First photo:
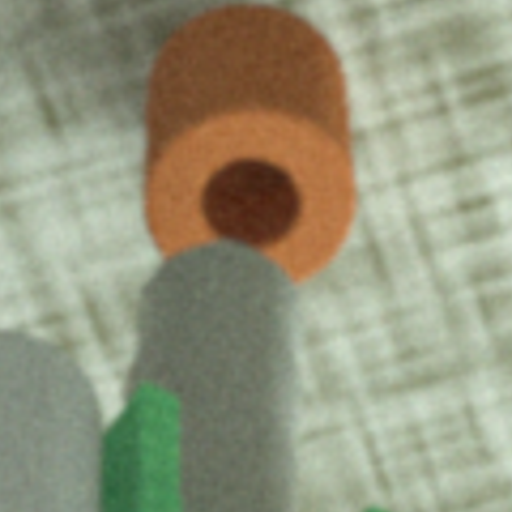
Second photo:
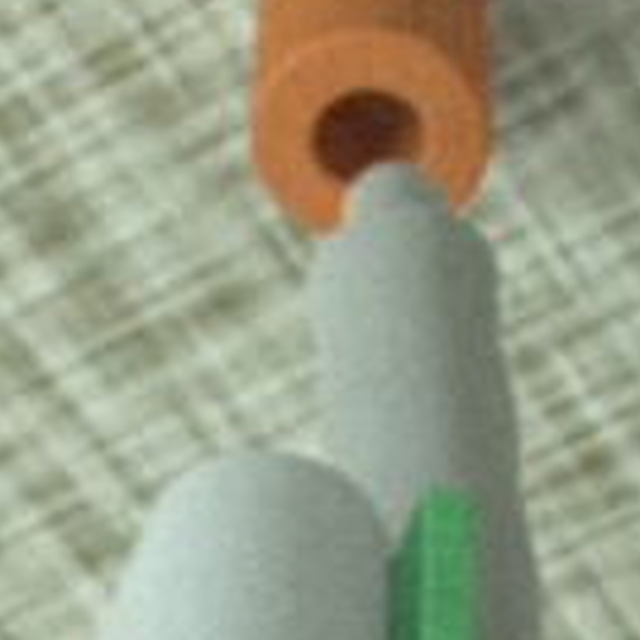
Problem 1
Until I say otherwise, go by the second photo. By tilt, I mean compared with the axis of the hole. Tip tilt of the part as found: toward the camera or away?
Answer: As found, the tip is tilted 6.2° toward the camera.
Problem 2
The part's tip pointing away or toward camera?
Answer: toward
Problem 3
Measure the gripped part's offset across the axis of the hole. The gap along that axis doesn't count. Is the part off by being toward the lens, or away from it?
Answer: Toward the lens, 1.3 mm.
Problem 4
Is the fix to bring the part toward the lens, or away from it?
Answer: Away from the lens, 1.3 mm.
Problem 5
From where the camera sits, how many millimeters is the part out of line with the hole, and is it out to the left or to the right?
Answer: 1.4 mm, to the right
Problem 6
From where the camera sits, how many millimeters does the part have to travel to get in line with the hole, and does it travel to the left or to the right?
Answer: 1.4 mm, to the left
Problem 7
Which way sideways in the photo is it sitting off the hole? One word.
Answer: right
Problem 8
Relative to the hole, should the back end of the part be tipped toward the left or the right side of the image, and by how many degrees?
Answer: Toward the left side, 3.7 degrees
